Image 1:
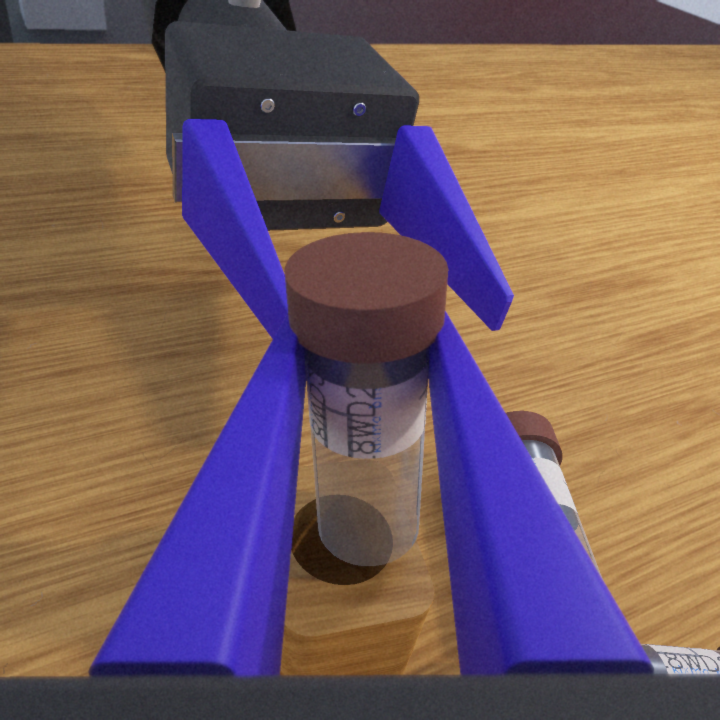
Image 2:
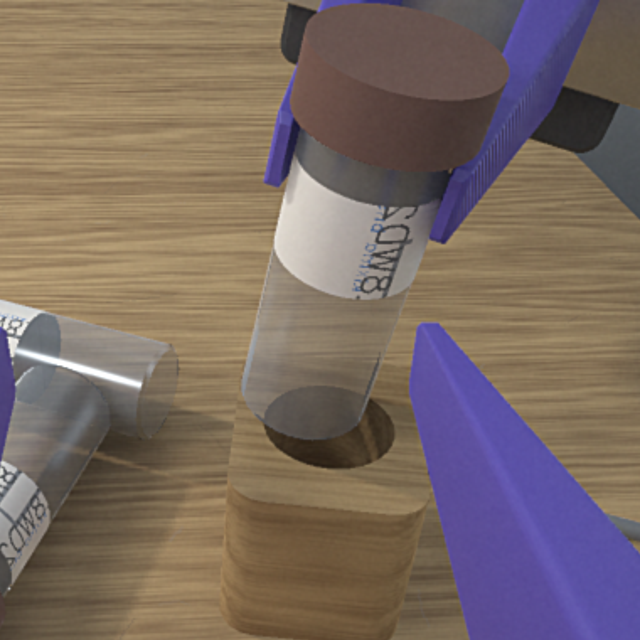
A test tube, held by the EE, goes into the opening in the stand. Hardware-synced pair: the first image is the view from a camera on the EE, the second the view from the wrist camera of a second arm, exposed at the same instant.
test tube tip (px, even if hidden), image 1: (368, 526)
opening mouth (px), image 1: (341, 537)
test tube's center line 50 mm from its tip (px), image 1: (367, 375)
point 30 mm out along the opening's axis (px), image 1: (355, 465)
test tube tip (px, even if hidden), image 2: (302, 396)
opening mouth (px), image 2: (328, 425)
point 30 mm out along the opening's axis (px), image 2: (346, 306)
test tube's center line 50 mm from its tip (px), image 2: (362, 196)
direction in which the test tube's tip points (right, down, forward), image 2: [-0.13, 0.69, 0.71]
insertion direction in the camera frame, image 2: [-0.03, 0.79, 0.62]
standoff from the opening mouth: 6 mm
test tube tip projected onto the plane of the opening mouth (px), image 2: (299, 417)
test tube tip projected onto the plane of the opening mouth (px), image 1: (365, 538)

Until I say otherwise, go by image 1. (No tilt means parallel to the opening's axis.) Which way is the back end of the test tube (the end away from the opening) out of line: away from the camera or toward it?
Away from the camera

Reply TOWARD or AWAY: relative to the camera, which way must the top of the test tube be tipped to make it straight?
TOWARD

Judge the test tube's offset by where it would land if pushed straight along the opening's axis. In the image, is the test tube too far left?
No

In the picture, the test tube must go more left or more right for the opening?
More left

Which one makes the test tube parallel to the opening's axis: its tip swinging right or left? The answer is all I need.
left

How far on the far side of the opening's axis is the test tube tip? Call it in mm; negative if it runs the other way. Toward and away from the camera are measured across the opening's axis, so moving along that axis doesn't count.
+1

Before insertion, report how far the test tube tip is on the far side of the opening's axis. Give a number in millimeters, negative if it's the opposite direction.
+1
